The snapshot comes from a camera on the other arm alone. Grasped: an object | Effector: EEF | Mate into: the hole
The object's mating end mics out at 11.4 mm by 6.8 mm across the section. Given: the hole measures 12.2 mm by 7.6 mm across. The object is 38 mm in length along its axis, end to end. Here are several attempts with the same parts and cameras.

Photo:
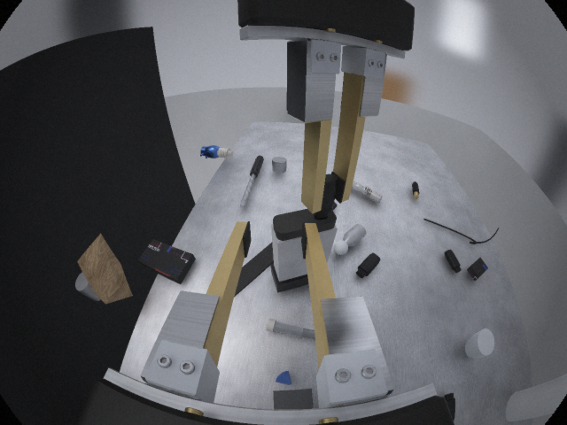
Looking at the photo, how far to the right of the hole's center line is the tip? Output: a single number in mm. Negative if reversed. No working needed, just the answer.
0
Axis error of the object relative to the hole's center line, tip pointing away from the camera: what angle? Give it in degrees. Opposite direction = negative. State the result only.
0.4
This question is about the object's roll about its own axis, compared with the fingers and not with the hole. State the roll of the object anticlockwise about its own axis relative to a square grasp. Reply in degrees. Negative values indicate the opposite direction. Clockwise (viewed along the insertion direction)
-11.0
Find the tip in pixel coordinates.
[321, 215]

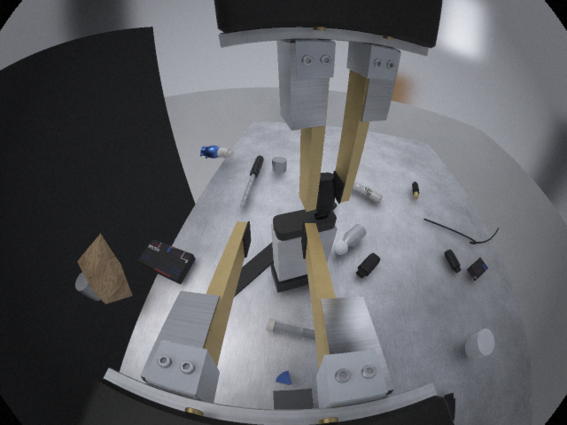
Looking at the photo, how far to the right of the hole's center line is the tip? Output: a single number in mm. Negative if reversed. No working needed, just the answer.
2
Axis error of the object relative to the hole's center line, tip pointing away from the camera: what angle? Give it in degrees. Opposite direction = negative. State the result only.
5.5
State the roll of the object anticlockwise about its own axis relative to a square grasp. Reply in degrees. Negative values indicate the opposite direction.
-21.6
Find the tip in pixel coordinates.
[323, 212]

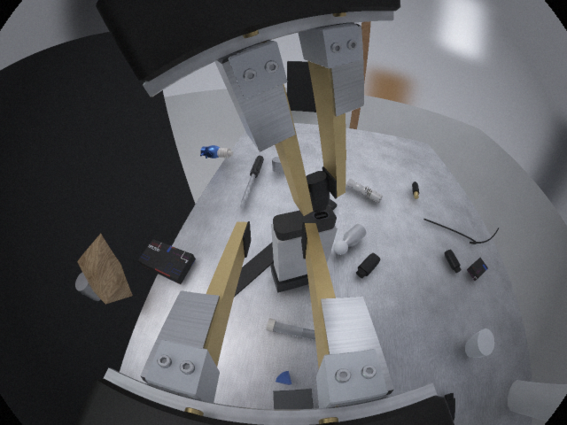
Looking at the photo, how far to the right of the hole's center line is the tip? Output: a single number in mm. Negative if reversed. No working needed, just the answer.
-2
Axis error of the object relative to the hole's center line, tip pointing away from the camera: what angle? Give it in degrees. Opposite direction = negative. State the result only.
16.5
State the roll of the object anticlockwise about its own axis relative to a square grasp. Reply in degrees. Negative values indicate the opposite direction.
-9.0
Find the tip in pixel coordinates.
[319, 207]

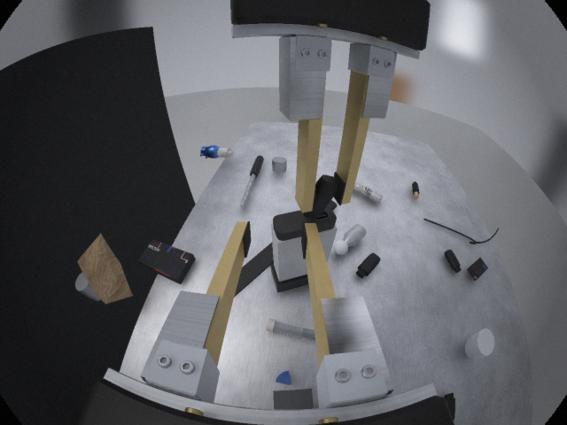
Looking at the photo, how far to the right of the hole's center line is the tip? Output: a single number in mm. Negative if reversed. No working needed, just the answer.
-9
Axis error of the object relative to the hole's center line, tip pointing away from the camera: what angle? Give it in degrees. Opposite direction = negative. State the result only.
-4.5
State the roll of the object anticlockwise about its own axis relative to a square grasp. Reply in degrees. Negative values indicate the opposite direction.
-7.4
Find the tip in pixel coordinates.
[309, 215]

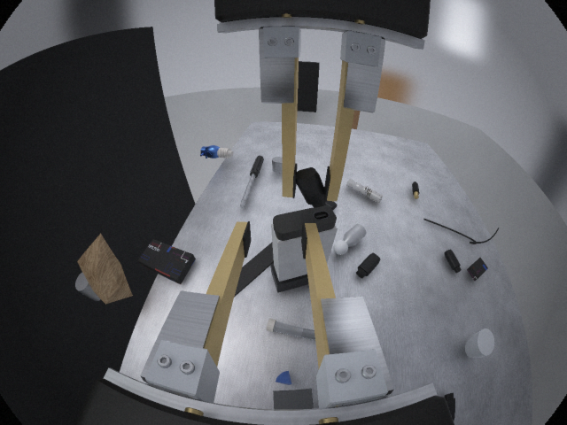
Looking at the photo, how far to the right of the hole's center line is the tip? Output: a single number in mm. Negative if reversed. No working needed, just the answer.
-3
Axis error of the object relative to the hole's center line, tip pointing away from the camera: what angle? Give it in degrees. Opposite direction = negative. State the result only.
17.0
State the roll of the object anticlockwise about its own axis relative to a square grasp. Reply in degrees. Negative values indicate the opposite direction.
7.0
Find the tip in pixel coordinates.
[319, 203]

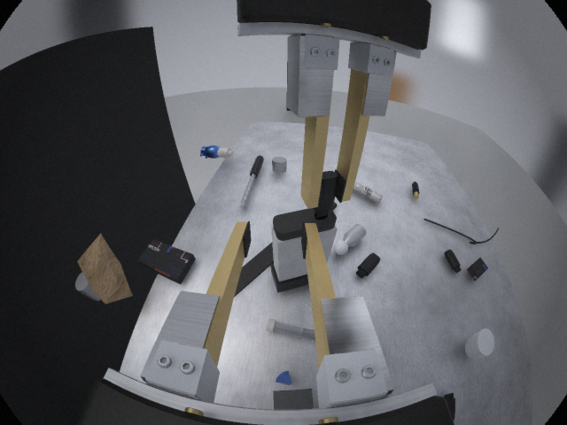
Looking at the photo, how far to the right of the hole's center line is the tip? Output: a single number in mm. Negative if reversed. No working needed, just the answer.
0
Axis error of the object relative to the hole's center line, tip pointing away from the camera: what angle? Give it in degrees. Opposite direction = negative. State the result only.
0.0
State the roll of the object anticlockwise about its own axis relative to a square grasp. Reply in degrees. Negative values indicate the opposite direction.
0.0
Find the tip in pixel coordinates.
[321, 212]

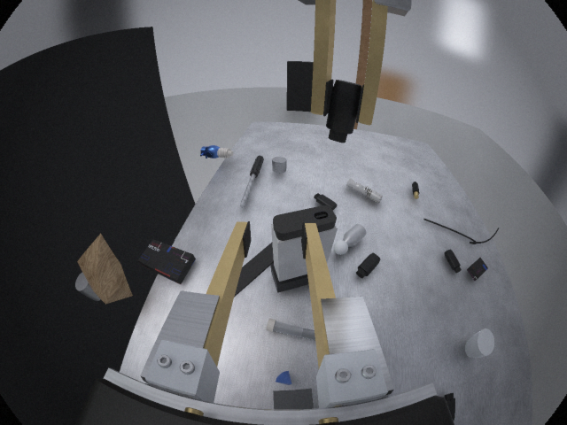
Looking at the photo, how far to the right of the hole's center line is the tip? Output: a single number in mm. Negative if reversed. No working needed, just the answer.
2
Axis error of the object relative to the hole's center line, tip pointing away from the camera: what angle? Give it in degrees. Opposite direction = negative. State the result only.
-2.9
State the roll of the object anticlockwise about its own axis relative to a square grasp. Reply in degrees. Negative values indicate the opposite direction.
-0.4
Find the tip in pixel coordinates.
[337, 139]

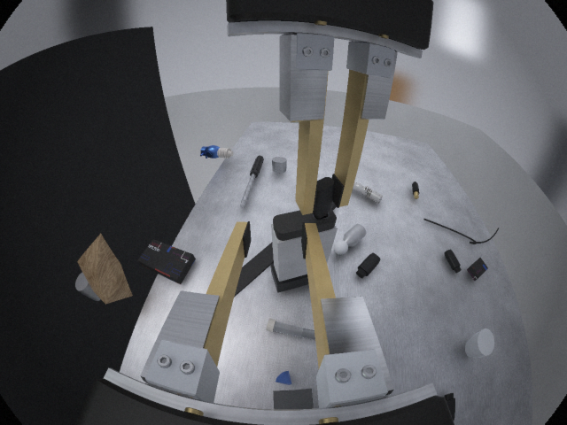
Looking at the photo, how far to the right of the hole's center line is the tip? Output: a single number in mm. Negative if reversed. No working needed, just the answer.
0
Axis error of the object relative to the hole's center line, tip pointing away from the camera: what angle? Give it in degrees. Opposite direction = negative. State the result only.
14.2
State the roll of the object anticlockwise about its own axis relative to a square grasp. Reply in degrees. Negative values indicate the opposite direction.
12.7
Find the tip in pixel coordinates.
[321, 213]
